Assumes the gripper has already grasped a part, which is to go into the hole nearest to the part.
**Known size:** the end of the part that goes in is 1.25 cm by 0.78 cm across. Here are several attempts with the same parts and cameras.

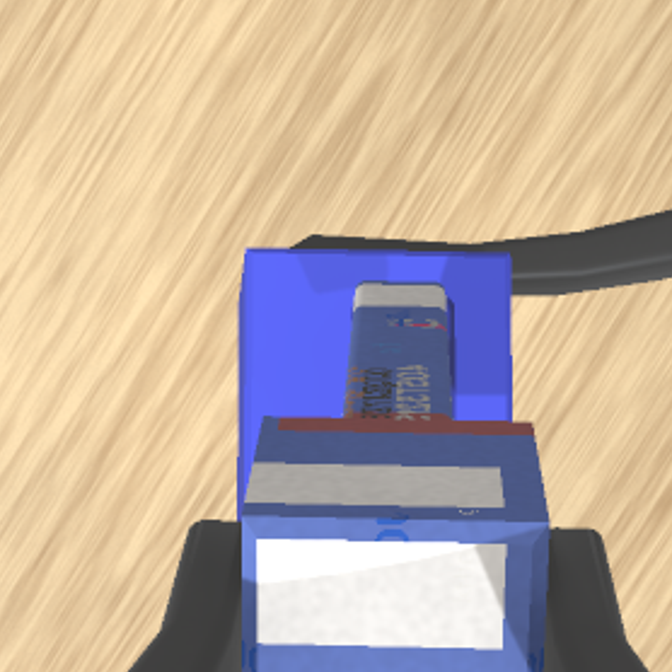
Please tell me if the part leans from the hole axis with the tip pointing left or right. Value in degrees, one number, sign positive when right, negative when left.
6
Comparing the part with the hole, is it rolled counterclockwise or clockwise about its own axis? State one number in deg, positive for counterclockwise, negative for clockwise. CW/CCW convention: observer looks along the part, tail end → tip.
0
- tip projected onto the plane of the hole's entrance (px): (387, 374)
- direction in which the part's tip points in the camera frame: [0.03, -0.33, 0.94]

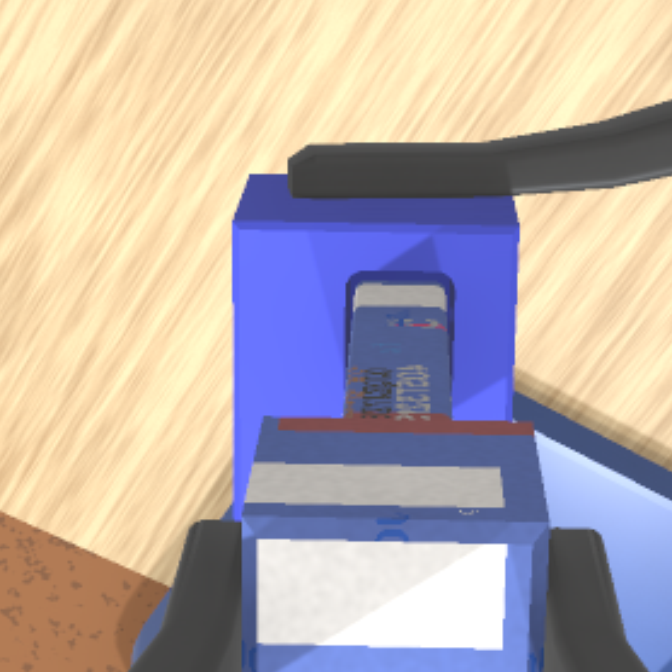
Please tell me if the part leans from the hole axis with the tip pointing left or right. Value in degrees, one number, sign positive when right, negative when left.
0
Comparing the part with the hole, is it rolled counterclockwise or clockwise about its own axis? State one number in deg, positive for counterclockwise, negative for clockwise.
0
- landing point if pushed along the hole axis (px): (398, 350)
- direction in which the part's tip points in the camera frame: [0.03, -0.33, 0.94]

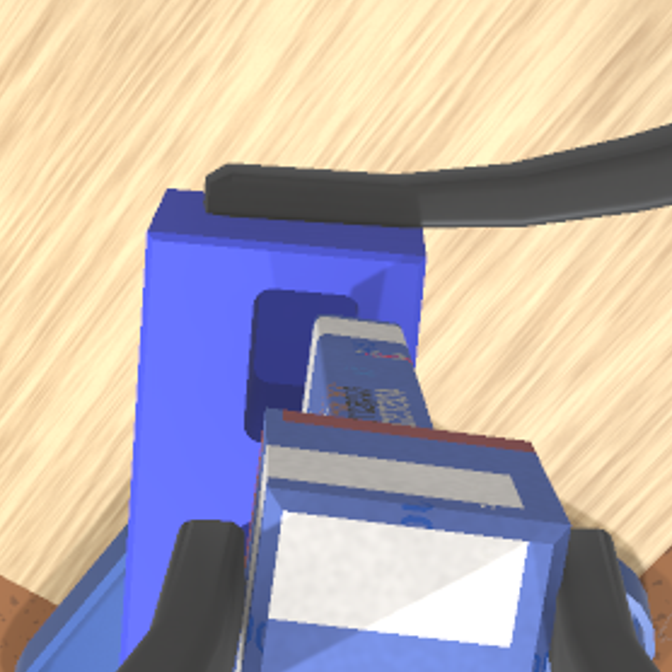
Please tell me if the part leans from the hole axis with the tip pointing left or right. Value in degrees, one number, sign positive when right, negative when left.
-2
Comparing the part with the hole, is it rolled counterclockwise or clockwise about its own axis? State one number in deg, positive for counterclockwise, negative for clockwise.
-3
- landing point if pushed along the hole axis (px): (349, 376)
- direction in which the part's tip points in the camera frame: [-0.04, -0.28, 0.96]

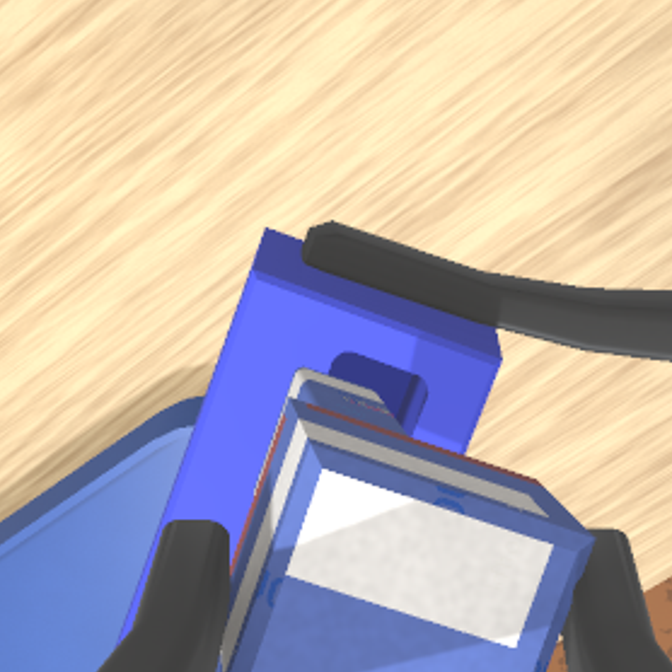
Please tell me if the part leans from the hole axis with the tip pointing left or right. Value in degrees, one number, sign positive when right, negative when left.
-6
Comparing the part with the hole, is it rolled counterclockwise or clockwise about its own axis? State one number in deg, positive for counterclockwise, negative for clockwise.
1
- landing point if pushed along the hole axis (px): (319, 407)
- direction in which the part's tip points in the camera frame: [-0.09, -0.19, 0.98]

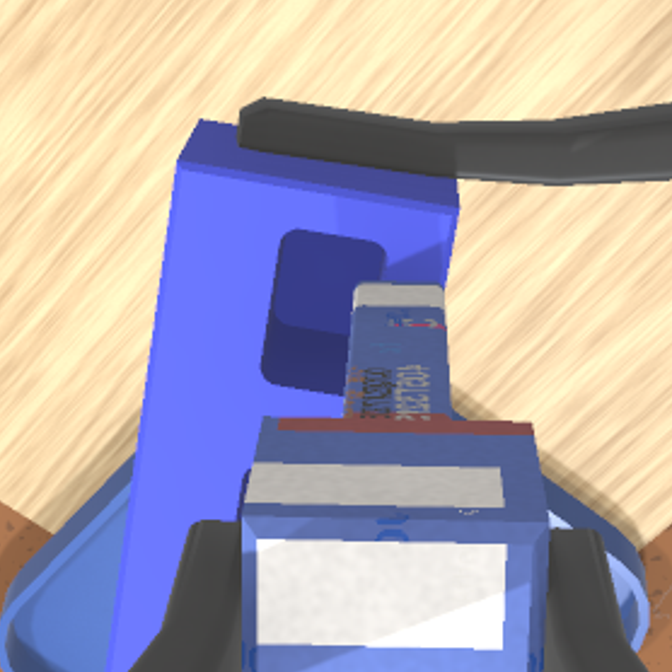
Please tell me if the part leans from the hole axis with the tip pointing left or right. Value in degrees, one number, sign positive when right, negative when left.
0
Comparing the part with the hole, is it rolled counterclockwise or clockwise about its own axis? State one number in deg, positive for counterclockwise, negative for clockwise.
9
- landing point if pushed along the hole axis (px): (398, 347)
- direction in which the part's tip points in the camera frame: [0.03, -0.33, 0.94]
